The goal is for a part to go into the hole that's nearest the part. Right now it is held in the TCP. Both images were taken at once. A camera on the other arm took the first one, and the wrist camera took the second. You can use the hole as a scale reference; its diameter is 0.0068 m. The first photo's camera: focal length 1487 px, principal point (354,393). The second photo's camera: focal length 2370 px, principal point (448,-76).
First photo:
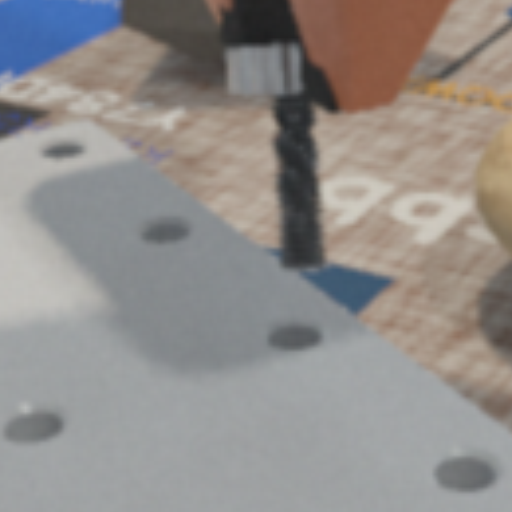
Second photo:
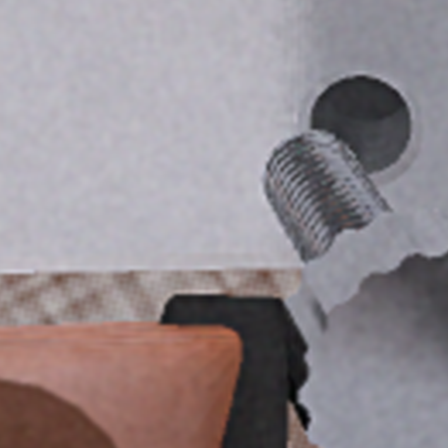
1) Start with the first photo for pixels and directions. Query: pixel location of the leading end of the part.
(303,268)
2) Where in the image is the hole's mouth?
(295,333)
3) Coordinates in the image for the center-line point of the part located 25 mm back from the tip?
(289,52)
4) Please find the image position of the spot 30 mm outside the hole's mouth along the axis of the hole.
(285,104)
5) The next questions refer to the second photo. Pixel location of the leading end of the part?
(307,173)
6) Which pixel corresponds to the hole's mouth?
(359,128)
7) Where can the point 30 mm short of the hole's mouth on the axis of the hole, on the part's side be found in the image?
(337,277)
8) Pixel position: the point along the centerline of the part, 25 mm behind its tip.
(430,367)
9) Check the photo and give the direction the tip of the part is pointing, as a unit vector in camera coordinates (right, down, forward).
[-0.31, -0.31, 0.90]
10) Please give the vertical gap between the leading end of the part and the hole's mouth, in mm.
10.4 mm
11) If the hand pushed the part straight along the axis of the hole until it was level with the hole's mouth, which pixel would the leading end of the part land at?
(316,128)
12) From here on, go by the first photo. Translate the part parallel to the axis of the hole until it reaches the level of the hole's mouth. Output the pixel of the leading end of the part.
(306,343)
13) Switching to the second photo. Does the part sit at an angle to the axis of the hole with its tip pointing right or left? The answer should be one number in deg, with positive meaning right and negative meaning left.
-19
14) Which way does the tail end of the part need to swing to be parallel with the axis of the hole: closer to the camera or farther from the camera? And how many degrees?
Closer, 5°
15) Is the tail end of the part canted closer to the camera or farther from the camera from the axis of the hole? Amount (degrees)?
Farther, 5°
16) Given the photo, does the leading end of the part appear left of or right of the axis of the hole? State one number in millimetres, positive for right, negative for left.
-2.8
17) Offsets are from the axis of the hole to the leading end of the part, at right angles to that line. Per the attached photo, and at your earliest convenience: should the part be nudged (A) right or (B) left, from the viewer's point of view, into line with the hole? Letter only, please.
A
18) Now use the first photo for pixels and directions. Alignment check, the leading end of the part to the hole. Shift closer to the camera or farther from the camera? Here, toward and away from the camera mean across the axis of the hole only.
Farther
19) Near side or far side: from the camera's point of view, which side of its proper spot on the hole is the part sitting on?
Near side
